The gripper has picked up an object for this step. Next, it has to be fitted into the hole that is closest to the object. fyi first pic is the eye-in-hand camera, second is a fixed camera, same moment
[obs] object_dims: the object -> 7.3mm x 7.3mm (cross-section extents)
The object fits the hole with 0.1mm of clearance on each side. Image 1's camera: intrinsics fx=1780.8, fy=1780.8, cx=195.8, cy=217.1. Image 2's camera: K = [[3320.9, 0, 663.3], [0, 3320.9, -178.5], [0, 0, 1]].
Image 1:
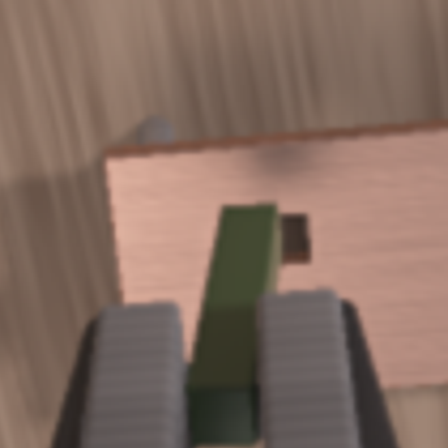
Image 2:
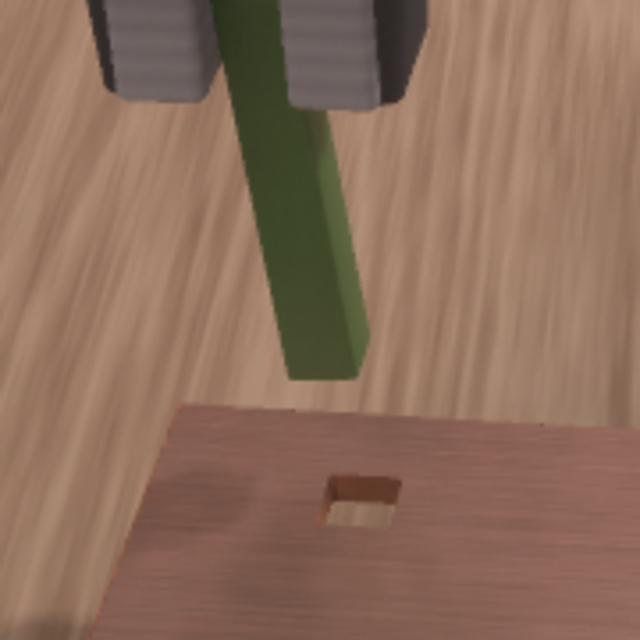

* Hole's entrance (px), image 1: (281, 240)
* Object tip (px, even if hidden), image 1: (251, 229)
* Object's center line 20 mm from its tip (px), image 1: (239, 302)
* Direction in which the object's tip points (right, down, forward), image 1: [0.10, -0.42, 0.90]
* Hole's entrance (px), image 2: (359, 500)
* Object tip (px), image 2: (330, 360)
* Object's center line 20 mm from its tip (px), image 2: (297, 198)
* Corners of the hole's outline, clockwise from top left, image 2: (330, 473), (403, 478), (389, 528), (314, 523)
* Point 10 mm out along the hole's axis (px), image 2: (351, 423)
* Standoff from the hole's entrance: 11.7 mm
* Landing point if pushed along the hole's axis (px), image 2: (339, 450)
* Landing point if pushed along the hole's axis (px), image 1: (250, 191)
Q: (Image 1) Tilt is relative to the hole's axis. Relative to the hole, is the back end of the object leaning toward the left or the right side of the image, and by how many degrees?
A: Toward the left side, 5 degrees
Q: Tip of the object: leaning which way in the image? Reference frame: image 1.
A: Right
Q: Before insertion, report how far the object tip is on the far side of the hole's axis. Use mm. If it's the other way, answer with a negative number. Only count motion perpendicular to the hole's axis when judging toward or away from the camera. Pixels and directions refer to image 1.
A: -7.3
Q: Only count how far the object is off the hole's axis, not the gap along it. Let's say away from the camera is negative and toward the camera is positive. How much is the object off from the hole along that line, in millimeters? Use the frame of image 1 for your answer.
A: +7.3 mm
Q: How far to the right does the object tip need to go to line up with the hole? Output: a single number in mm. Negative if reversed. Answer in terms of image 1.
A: 3.8
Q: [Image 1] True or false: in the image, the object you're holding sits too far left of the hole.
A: True
